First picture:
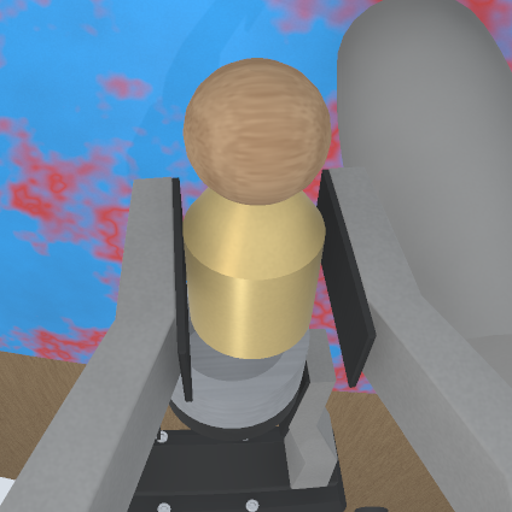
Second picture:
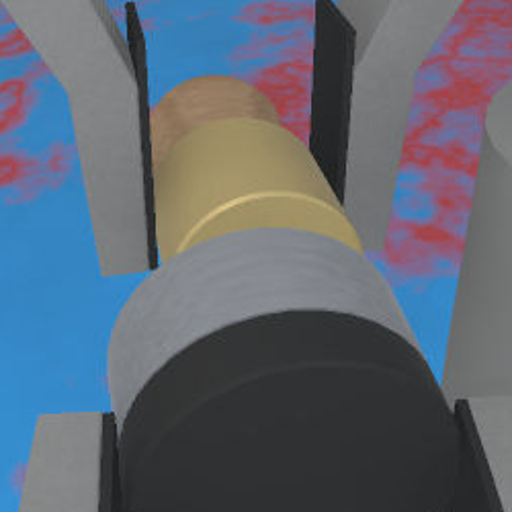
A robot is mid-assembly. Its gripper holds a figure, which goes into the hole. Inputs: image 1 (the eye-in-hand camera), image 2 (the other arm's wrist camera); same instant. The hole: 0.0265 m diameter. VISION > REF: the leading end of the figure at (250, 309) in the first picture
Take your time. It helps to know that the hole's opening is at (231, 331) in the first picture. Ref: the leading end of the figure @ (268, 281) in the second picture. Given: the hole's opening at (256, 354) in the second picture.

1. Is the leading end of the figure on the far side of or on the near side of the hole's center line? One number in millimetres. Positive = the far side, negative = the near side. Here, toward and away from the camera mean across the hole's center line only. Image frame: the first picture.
-1.8
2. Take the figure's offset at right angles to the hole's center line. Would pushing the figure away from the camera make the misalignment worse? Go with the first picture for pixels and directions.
No
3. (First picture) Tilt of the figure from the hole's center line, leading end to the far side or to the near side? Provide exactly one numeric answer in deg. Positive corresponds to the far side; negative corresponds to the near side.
-3
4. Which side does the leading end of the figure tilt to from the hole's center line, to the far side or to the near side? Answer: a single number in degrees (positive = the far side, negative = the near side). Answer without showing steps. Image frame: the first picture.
-3
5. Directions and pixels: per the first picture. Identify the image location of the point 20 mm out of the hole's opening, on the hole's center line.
(232, 278)
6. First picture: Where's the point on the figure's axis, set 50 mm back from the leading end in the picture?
(257, 109)
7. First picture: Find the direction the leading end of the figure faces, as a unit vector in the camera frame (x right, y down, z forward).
[0.01, 0.70, 0.72]
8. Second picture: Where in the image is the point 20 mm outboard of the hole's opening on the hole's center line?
(229, 265)
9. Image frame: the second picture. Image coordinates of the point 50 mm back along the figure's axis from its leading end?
(210, 133)
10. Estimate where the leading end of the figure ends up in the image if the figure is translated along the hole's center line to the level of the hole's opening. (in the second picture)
(288, 336)
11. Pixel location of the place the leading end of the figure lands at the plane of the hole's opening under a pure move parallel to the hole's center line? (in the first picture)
(249, 338)
